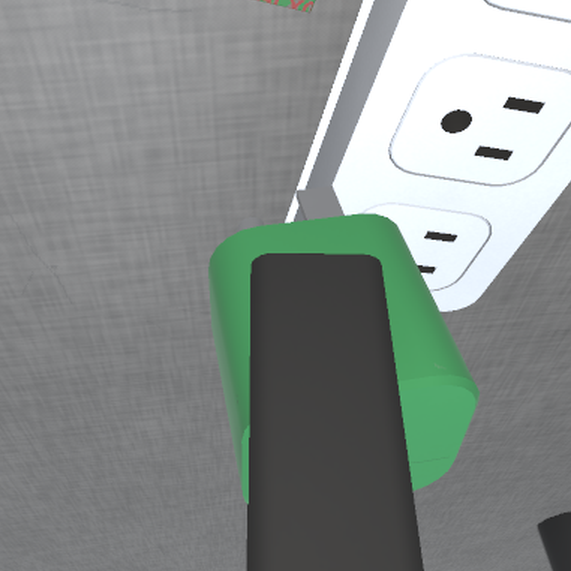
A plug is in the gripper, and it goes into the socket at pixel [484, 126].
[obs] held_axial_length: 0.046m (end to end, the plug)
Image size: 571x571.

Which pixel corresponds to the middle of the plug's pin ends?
(283, 221)
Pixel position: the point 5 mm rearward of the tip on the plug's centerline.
(289, 240)
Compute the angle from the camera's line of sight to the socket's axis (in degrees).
44.0°
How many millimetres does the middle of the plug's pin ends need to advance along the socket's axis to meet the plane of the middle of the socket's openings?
24.7 mm
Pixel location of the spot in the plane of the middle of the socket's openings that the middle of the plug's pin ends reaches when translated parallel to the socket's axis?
(280, 127)
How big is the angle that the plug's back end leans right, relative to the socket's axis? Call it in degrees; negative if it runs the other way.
12.2
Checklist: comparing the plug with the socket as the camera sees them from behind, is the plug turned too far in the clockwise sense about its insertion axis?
No
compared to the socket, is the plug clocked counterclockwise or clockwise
counterclockwise
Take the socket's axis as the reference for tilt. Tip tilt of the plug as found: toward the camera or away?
As found, the tip is tilted 3.7° away from the camera.
